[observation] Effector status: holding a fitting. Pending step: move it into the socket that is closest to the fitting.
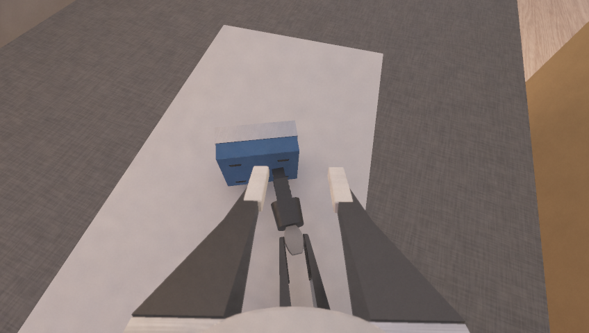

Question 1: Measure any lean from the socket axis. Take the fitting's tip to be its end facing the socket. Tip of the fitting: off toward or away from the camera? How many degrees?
Away, 3°

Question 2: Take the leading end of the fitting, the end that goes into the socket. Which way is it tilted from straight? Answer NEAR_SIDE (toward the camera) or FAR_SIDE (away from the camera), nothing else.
FAR_SIDE

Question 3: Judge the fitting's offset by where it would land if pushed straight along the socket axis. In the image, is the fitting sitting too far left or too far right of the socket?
Left

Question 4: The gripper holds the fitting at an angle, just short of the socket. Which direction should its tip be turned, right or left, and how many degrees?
Right, 5 degrees

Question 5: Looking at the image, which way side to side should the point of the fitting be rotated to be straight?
Right

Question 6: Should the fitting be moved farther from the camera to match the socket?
No

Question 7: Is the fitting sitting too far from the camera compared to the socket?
Yes

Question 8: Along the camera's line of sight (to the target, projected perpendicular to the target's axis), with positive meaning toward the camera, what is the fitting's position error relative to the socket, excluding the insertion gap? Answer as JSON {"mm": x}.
{"mm": -4.3}
